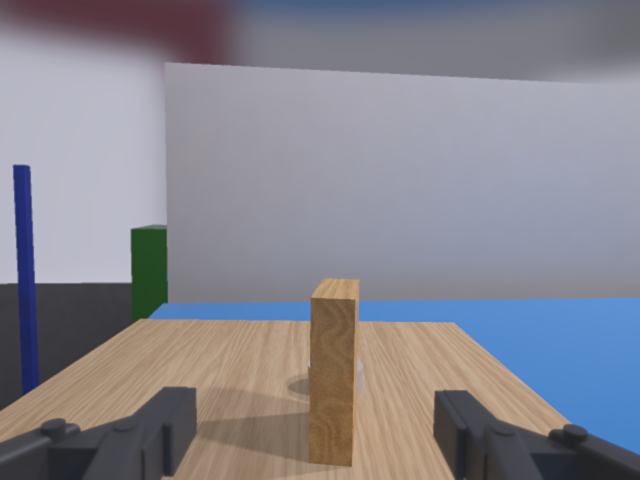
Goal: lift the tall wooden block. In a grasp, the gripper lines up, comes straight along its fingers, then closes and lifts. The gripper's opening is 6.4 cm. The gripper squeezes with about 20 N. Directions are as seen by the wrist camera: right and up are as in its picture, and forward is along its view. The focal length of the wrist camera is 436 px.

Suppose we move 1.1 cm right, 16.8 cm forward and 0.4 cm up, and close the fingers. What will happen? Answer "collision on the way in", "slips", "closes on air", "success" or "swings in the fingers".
success

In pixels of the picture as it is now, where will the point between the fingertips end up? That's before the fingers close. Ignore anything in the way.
(334, 305)
